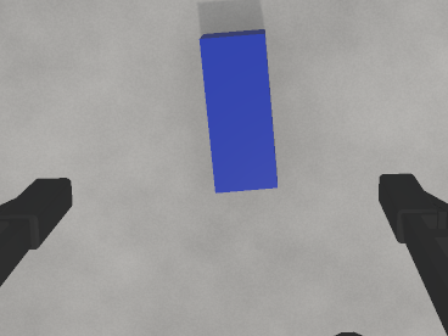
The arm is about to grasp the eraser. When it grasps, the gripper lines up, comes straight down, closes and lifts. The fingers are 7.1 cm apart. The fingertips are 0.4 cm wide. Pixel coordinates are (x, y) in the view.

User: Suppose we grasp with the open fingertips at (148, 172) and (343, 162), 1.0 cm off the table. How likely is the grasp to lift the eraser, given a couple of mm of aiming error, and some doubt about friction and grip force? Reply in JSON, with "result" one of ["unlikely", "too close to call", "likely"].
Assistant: {"result": "too close to call"}
